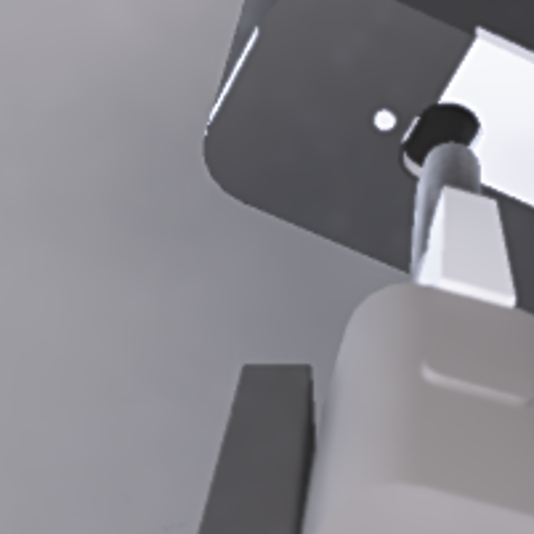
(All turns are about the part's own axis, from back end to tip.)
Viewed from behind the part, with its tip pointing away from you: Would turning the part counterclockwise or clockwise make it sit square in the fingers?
Counterclockwise
